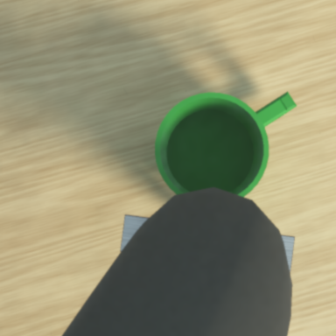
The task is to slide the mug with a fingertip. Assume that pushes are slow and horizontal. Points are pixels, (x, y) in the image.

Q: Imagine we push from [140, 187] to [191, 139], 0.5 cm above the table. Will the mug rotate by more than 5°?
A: Yes.
